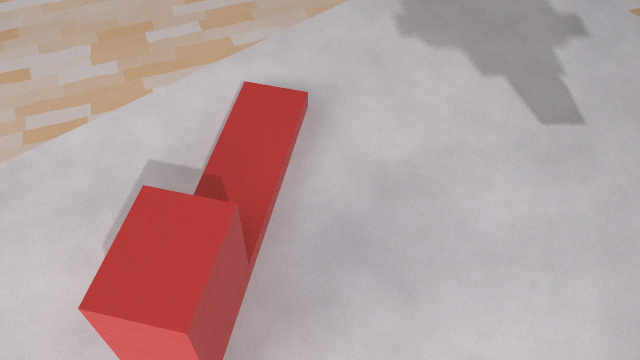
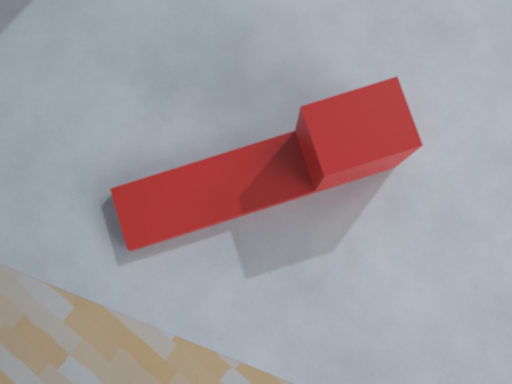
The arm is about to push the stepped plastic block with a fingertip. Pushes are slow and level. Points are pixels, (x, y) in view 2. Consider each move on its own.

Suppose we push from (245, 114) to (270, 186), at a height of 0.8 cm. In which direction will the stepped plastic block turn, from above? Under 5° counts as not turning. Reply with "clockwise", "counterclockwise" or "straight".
counterclockwise

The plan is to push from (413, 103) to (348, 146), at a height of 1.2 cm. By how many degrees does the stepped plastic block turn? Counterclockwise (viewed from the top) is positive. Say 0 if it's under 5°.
0
